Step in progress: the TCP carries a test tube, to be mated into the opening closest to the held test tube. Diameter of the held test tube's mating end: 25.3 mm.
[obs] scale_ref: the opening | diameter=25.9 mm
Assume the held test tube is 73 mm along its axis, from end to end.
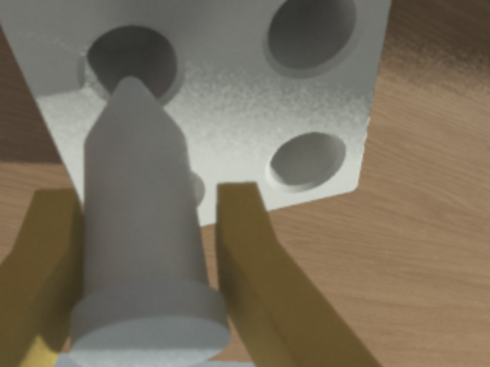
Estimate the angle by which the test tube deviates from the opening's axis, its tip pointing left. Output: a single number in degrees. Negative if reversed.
-4

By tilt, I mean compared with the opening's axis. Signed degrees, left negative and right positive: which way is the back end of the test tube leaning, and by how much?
-4°

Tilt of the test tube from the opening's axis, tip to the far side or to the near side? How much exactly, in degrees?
Near side, 7°

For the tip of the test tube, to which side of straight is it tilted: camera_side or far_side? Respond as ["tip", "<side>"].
["tip", "camera_side"]
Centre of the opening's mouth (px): (132, 73)
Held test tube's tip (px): (130, 85)
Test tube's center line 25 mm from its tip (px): (136, 155)
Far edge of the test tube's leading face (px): (132, 94)
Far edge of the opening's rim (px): (139, 110)
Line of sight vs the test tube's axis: 42°
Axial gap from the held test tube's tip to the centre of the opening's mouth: 3.8 mm
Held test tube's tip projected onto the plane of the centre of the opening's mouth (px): (129, 77)
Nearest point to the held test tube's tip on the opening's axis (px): (134, 80)
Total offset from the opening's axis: 1.8 mm
